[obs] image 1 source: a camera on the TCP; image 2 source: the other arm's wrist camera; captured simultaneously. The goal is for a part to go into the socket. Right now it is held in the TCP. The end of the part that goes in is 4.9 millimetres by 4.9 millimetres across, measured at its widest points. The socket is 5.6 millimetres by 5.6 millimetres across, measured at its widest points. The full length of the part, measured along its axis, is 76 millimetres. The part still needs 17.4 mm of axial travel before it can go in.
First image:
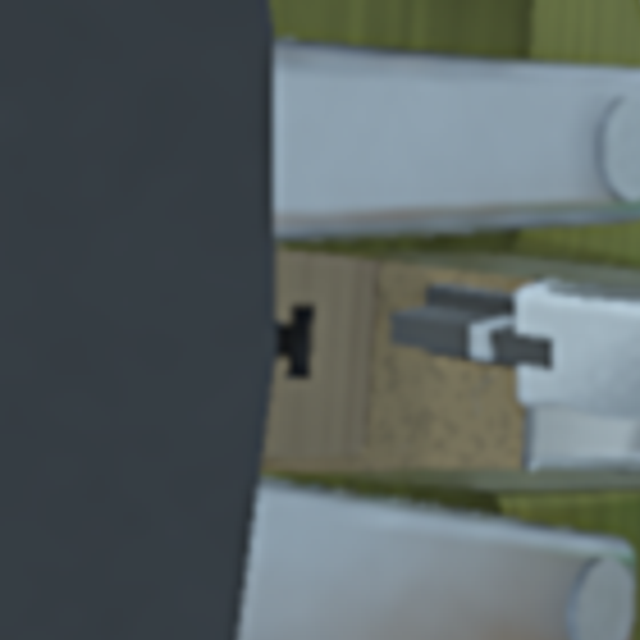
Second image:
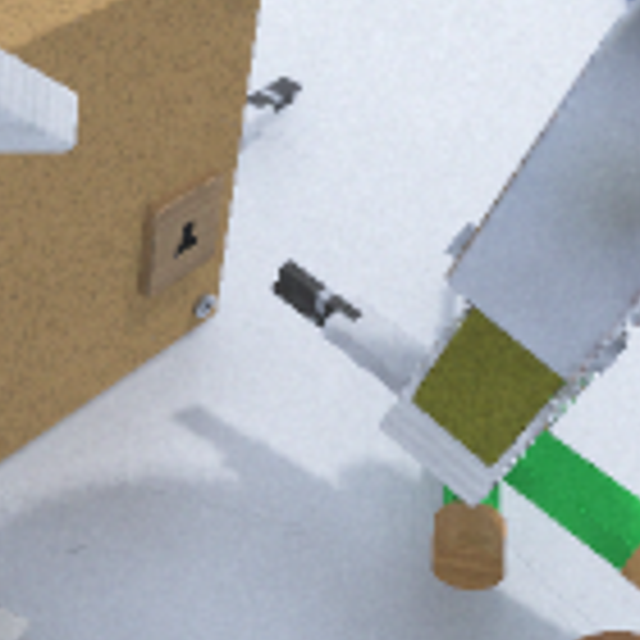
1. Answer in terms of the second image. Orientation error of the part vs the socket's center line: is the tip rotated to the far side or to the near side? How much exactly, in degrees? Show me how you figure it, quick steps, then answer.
If it were straight, the part would be seen about 66° from end-on
It's seen about 67° from end-on
Its rear end leans 67 - 66 = 1° to the far side, so its tip points to the near side
Answer: Near side, 1°

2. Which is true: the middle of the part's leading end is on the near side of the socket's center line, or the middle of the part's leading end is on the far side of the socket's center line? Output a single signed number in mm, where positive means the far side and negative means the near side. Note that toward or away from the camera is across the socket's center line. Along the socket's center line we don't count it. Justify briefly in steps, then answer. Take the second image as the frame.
The second image: tip at [283, 272], socket at [187, 236]
The first image: tip at [415, 322], socket at [280, 340]
Let g be the gap along the axis, d the offset away from the second image's camera, and s the offset downward in the second image
s ≈ -2.2 mm
In the second image it looks 15.5 mm out along the axis: 0.88 g + 0.47 d = 15.5
In the first image it looks -1.9 mm across the axis (down is positive): -0.77 d + 0.64 s = -1.9
Solving: g = 17.3 mm, d = 0.6 mm
Answer: +0.6

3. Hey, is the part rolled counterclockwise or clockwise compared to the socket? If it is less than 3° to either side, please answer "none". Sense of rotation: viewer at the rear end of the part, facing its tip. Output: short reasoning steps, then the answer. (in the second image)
Across its tip, its midline runs from [272, 280] to [294, 264]
Matched to the socket, that would run from [272, 278] to [293, 266]
So it's rolled about 12° counterclockwise
Answer: Counterclockwise

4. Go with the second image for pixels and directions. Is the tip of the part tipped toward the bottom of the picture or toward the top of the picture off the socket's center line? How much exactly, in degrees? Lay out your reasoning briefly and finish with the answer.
Tip at [283, 272]
50 mm back along its center line: [547, 472]
If it were straight, that would be at [574, 430]
The difference has a component of 50.5 px toward the bottom of the picture
At about 7.25 px/mm, that's 50.5 / 7.25 = 7.0 mm
Its rear end leans asin(7.0 / 50) = 8° that way, so its tip points toward the top of the picture
Answer: Up, 8°
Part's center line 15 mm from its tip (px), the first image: [579, 348]
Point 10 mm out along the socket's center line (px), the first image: [364, 345]
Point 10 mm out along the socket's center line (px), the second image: [236, 263]
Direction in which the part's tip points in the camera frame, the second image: [-0.69, -0.59, 0.42]
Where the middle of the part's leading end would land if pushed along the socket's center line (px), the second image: [195, 225]
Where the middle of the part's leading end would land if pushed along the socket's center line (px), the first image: [266, 313]

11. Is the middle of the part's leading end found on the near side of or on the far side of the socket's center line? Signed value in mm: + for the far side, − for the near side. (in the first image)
-1.4
